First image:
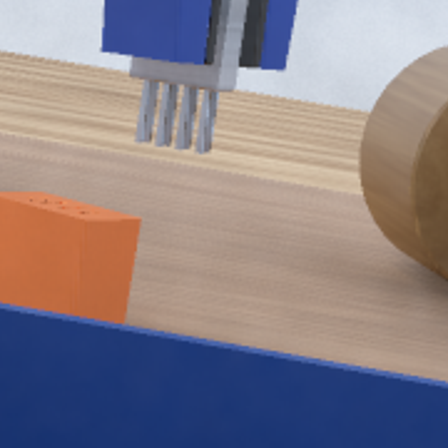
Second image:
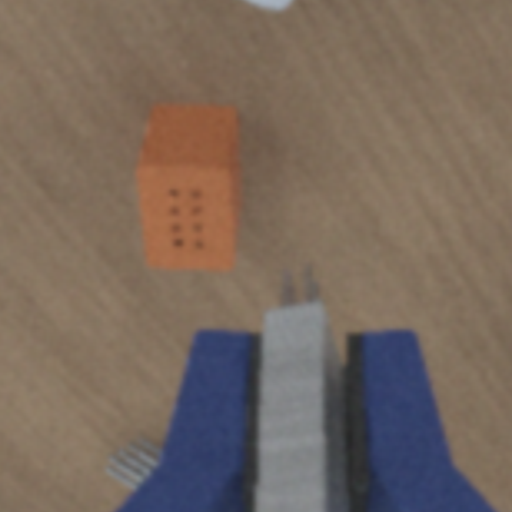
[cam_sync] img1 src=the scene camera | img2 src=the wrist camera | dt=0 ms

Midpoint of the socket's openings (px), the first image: [62, 205]
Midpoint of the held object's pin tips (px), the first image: [172, 147]
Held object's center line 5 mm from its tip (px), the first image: [178, 105]
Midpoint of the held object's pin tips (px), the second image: [306, 293]
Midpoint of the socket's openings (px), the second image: [186, 220]
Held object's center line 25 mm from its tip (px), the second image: [305, 467]
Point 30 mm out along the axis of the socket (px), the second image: [153, 420]
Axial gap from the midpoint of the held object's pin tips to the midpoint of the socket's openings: 7.6 mm
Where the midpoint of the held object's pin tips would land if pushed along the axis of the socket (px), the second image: [307, 249]
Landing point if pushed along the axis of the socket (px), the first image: [162, 210]
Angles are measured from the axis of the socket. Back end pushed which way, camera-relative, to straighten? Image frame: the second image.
Away from the camera.
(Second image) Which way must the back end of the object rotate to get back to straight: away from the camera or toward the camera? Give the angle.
Away from the camera, 2°
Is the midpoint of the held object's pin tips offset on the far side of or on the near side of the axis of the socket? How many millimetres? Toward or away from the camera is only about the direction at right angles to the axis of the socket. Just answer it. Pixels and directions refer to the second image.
Far side, 2.6 mm
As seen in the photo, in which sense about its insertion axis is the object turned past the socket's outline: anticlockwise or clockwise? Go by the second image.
anticlockwise
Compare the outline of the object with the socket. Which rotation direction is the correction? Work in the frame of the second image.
Clockwise
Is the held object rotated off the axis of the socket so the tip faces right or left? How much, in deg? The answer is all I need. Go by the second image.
Left, 1°
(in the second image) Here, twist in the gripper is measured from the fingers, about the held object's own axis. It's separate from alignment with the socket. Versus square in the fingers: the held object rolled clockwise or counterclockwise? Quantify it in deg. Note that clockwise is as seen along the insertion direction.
Counterclockwise, 14°
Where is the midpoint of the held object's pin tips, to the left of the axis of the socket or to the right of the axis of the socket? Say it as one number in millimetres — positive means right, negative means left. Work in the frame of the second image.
14.4
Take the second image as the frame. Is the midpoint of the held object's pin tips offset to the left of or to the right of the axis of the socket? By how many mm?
Right, 14.4 mm
